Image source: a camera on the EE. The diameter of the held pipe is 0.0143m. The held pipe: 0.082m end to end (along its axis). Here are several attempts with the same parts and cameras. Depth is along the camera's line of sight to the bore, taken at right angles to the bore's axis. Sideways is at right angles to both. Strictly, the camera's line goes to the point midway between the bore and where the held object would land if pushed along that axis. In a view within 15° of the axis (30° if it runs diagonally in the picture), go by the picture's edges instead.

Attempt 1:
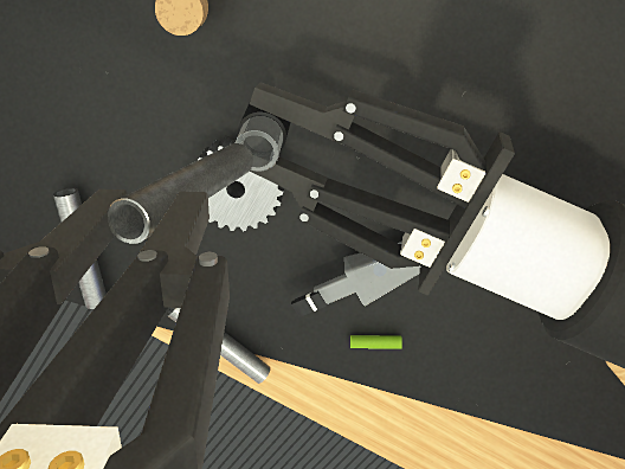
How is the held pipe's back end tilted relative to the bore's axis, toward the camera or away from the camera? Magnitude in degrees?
7 degrees toward
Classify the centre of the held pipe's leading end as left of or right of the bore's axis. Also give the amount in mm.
6 mm left
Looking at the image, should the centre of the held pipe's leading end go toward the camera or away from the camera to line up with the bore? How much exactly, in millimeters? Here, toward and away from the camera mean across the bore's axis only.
1 mm away
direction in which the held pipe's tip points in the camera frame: [0.23, -0.28, 0.93]
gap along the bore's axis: 14 mm

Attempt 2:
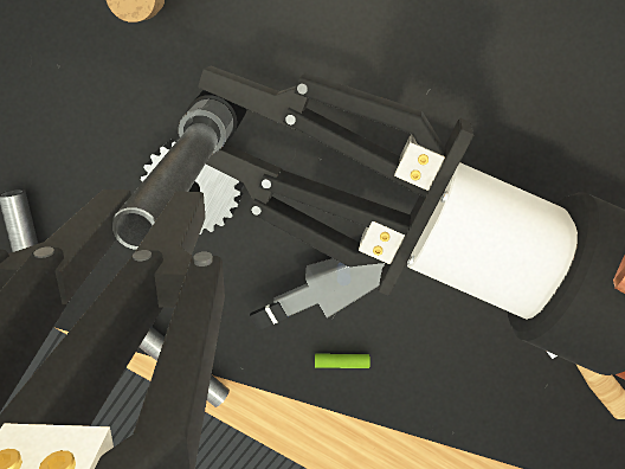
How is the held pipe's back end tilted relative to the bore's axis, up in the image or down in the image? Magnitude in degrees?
0 degrees
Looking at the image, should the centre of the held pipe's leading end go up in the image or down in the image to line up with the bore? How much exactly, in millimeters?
2 mm up
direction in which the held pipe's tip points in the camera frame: [0.02, -0.41, 0.91]
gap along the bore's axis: 2 mm

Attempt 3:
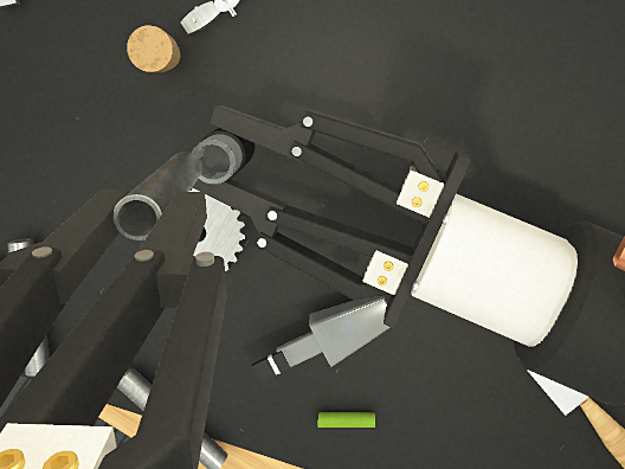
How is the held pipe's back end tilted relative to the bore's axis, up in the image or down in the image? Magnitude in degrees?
1 degree up
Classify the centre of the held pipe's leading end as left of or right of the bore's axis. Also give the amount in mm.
9 mm left
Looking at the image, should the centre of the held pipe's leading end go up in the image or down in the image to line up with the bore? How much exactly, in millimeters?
0 mm
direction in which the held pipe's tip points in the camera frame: [-0.08, -0.23, 0.97]
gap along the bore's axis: 10 mm

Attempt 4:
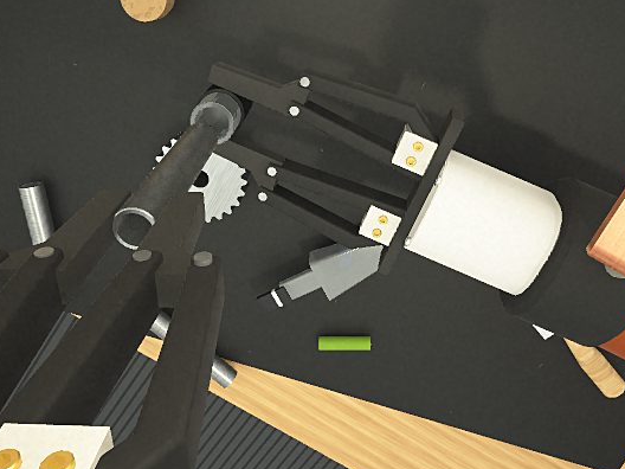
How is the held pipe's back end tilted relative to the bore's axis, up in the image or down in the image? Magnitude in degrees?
0 degrees
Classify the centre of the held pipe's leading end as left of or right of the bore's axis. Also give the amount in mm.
0 mm
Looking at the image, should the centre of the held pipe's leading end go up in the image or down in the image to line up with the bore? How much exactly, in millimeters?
0 mm
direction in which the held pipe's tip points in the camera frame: [0.02, -0.41, 0.91]
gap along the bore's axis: 22 mm

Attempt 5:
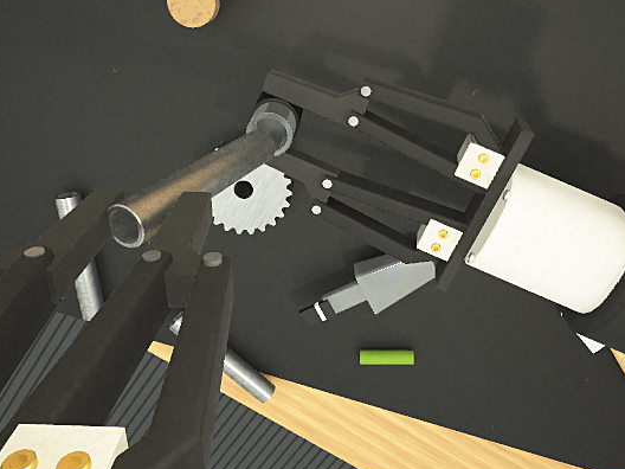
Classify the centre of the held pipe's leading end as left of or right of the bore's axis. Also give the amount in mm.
2 mm left
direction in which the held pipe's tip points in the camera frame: [0.38, -0.37, 0.85]
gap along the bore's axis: 14 mm
